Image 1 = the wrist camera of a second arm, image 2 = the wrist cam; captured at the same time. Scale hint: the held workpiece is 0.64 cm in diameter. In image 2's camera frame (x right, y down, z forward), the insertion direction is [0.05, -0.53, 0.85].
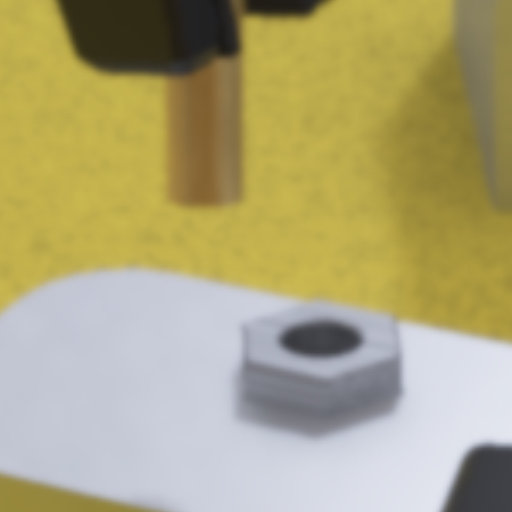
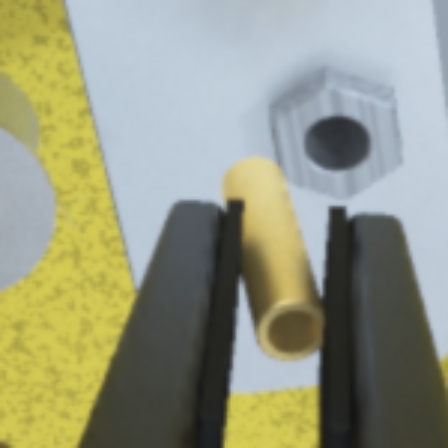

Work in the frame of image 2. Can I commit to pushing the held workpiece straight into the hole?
Not yet. Swing the held workpiece's rear end 8° to the left and 4° further from the camera, pivoting on its tip. Move the held workpiece 9 mm to the right and 5 mm further from the camera. Then guide it straight in.

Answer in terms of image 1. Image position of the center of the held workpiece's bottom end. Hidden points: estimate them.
(205, 198)

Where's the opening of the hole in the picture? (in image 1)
(321, 338)

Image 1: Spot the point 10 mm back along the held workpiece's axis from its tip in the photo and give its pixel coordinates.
(204, 76)

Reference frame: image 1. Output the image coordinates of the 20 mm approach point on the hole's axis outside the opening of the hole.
(317, 117)

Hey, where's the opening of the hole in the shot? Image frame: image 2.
(336, 145)

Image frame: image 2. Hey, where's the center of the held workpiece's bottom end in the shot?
(253, 185)

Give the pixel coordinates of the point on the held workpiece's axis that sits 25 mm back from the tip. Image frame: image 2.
(292, 330)

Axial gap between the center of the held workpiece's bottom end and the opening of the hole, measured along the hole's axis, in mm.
15 mm

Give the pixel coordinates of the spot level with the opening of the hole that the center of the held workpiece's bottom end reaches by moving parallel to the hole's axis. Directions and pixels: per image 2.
(254, 105)

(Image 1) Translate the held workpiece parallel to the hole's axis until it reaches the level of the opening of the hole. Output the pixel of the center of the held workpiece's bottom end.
(210, 362)

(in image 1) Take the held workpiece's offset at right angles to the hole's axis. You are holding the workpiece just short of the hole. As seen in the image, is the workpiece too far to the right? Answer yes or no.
No
